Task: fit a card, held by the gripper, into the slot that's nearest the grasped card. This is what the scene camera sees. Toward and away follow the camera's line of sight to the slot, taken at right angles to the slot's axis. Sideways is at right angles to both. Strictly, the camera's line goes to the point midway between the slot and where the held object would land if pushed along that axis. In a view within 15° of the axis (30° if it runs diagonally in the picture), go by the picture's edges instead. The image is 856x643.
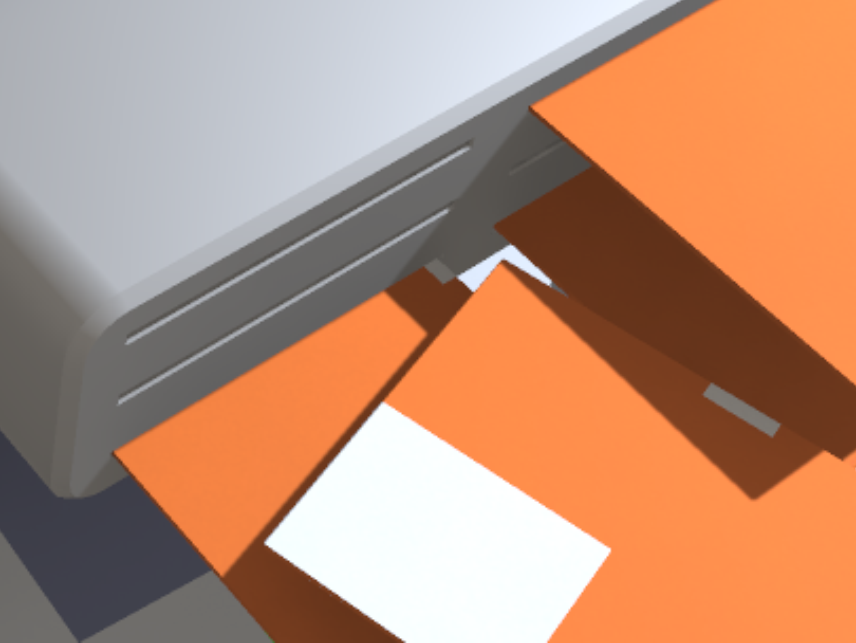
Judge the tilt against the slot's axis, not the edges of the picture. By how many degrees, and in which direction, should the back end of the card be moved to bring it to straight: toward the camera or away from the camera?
9°, toward the camera

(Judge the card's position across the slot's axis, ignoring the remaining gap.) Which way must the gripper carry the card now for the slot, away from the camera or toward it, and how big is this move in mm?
Toward the camera, 1.9 mm.

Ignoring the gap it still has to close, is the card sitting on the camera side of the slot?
No

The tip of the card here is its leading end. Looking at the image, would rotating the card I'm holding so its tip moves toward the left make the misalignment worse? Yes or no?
Yes

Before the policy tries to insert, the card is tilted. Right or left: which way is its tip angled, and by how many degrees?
Left, 13 degrees

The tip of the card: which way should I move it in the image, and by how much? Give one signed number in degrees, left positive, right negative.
-13°
